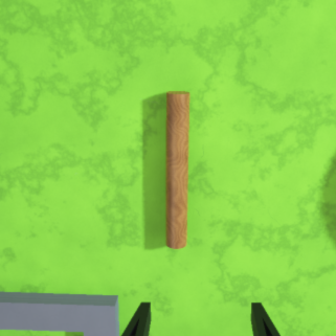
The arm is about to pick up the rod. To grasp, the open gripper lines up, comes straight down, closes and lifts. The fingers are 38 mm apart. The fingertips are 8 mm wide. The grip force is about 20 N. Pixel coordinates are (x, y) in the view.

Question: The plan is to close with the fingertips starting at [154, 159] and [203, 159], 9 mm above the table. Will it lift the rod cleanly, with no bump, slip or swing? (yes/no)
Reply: yes
